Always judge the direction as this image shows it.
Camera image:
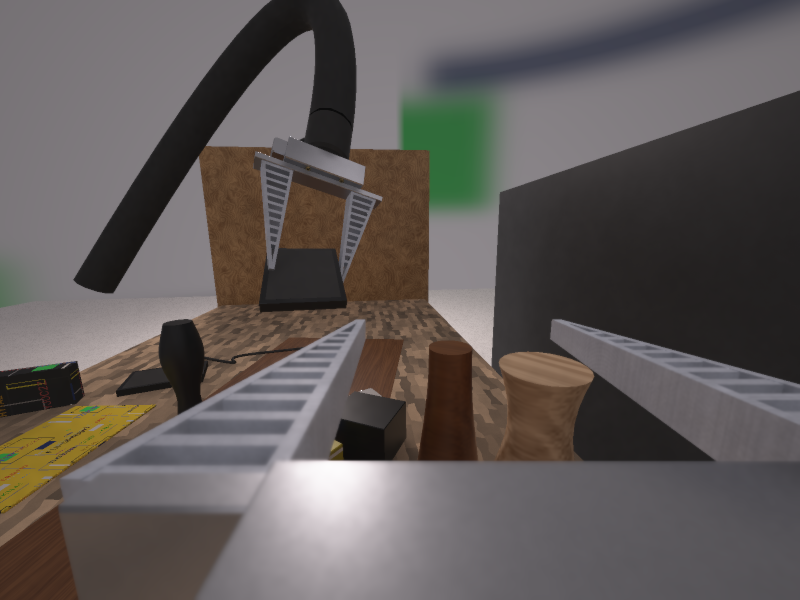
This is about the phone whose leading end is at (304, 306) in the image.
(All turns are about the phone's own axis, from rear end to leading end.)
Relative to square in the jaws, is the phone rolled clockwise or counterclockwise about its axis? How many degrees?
Counterclockwise, 16°
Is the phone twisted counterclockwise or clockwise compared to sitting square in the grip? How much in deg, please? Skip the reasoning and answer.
Counterclockwise, 16°
